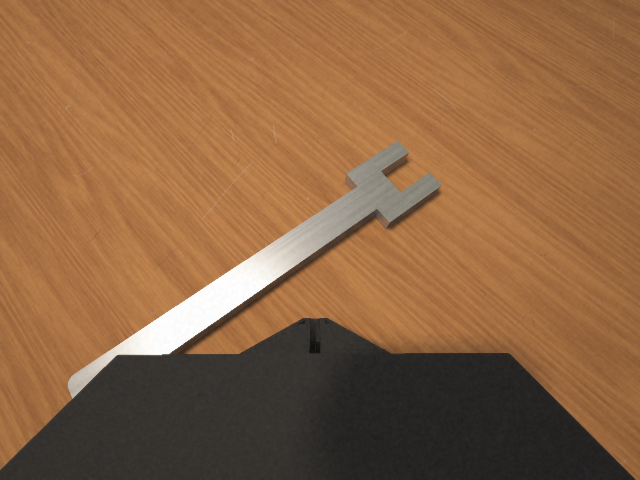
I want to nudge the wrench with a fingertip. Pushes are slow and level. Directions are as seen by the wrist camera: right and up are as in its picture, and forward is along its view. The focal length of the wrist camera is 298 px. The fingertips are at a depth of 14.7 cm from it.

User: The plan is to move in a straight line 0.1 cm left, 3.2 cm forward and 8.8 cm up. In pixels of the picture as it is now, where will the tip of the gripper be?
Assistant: [314, 167]

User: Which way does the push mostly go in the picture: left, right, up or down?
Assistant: up

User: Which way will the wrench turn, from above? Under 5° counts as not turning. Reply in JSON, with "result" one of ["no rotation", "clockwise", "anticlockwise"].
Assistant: {"result": "anticlockwise"}
